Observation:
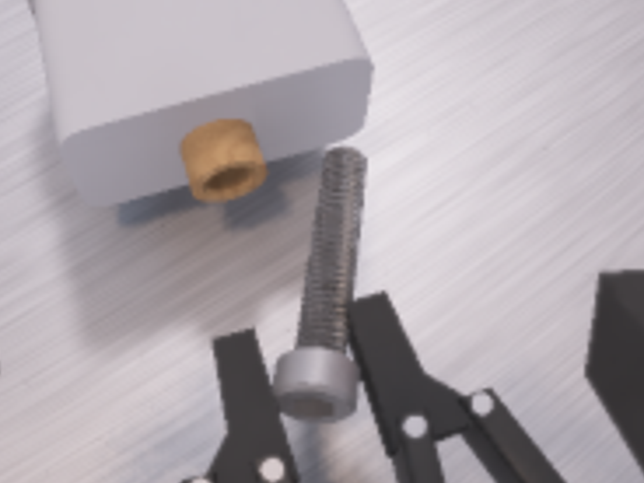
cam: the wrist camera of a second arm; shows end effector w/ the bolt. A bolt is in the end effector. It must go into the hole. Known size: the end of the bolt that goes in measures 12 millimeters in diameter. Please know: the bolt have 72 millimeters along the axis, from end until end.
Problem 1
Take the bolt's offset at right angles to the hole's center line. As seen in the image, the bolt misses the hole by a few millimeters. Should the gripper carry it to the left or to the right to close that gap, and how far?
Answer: To the left, 31 mm
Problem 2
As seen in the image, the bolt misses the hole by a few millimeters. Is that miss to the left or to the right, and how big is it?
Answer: To the right, 31 mm
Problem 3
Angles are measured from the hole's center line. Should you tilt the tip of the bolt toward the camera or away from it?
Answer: toward
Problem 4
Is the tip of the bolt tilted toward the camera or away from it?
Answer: away
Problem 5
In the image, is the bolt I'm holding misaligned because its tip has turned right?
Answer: Yes
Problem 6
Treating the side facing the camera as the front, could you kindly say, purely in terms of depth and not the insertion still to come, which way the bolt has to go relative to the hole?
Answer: Toward the front
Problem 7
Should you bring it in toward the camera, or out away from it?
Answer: In toward the camera
